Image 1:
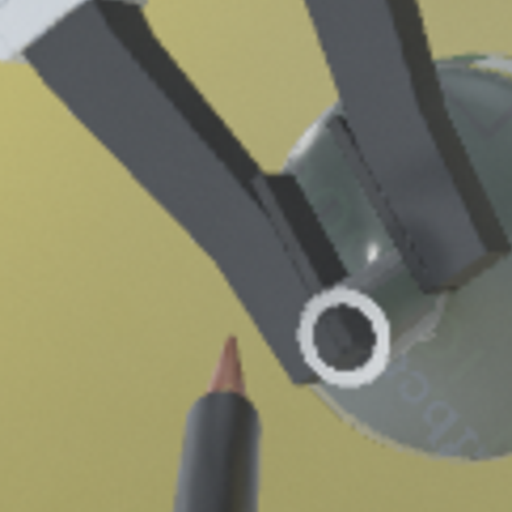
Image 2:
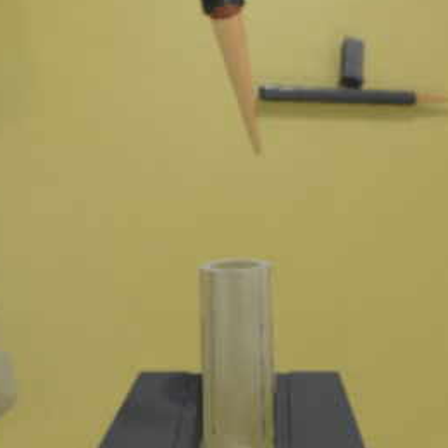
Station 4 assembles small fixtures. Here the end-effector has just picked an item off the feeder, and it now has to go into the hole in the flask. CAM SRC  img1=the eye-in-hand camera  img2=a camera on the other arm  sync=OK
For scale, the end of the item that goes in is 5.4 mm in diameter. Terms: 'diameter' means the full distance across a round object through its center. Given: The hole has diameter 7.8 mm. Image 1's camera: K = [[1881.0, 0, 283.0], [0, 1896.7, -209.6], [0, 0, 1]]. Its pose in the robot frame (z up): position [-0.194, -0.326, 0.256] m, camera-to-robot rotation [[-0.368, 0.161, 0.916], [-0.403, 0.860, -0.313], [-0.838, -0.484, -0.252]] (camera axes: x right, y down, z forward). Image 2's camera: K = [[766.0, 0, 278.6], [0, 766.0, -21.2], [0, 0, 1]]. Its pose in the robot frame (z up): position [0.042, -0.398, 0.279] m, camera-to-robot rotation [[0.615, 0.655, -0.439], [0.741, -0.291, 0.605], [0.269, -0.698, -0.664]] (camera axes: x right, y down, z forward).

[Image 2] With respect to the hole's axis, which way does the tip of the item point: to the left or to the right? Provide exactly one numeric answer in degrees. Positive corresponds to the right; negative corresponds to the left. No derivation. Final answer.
11
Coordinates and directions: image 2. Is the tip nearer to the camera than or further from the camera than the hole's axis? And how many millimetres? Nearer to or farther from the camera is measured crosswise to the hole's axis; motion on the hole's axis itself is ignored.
nearer, 7 mm
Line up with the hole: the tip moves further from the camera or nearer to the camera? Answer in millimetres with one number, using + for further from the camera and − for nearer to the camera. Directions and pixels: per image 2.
7
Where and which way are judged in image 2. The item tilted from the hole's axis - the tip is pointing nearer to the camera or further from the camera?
nearer
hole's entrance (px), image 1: (344, 337)
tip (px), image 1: (231, 339)
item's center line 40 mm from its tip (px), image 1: (217, 489)
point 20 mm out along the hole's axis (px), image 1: (287, 379)
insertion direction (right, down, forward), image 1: [0.33, 0.05, 0.94]
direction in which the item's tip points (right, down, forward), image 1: [0.00, -0.04, 1.00]
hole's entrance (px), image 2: (235, 265)
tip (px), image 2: (258, 153)
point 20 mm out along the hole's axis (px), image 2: (232, 136)
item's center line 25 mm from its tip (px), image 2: (224, 10)
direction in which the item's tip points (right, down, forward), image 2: [0.24, 0.86, -0.45]
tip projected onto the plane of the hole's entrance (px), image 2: (261, 271)
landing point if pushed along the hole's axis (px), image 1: (283, 307)
